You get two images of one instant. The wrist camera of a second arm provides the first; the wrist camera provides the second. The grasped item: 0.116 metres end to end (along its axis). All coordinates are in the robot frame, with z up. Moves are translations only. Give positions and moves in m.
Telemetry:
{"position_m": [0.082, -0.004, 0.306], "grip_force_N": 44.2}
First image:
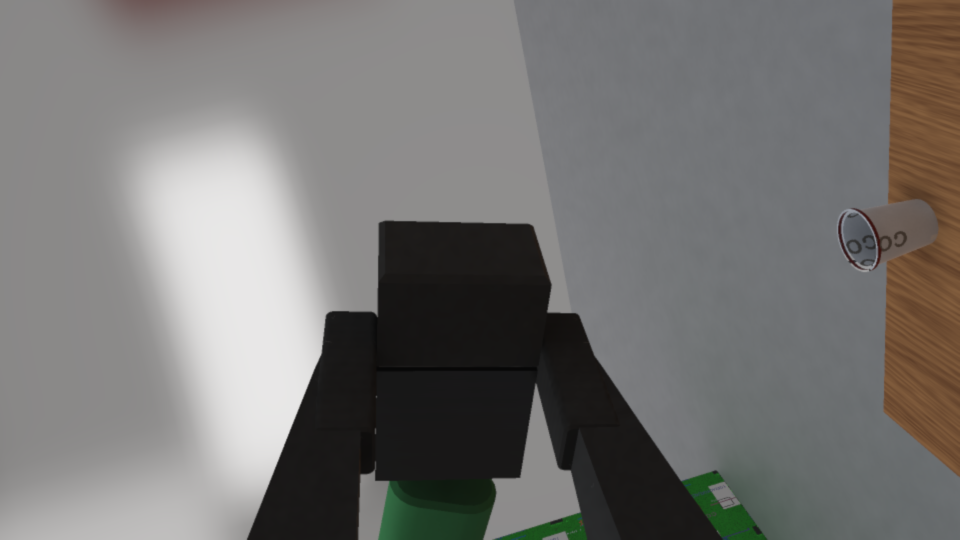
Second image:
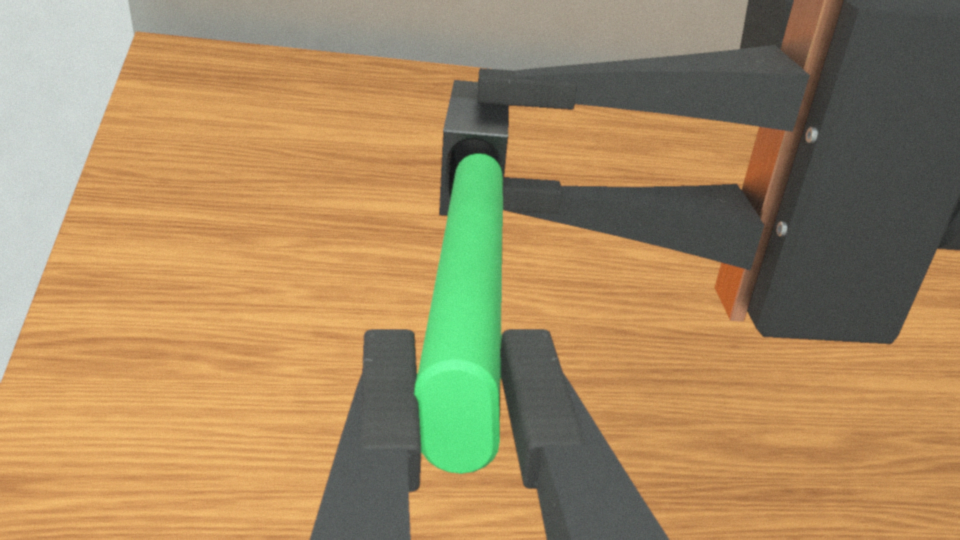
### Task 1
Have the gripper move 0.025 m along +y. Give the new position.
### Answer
[0.082, 0.021, 0.306]

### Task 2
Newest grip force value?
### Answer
44.2 N
